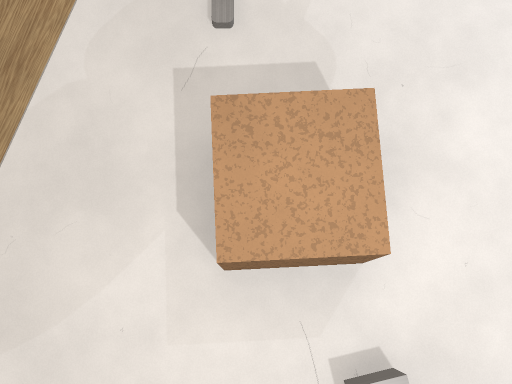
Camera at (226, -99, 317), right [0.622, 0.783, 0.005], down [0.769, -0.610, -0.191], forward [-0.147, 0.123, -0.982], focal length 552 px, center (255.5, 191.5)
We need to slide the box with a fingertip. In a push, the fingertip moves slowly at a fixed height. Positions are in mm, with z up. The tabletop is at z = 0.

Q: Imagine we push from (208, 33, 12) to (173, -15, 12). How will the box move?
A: It slides, and turns counterclockwise by about 35° (seen from above).
